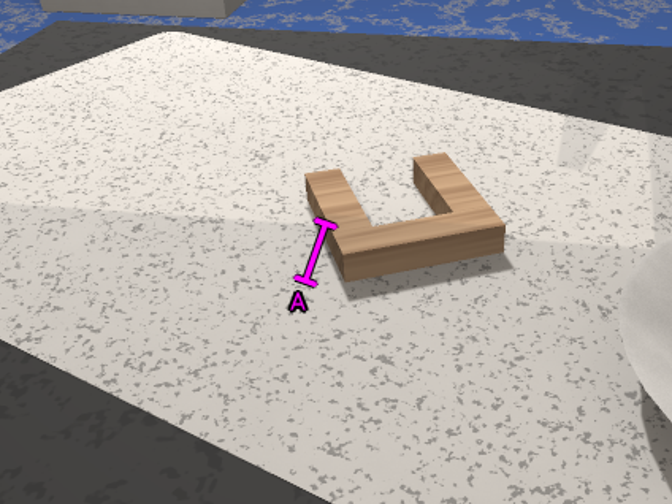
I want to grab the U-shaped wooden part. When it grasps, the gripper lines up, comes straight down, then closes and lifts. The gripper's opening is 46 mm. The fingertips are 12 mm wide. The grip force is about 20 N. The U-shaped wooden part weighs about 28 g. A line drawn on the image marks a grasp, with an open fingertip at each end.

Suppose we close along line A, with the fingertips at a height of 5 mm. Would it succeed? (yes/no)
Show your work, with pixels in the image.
Open fingertips: [305, 280] and [325, 223]
Way in: a finger hits the U-shaped wooden part at [320, 206].
Answer: no
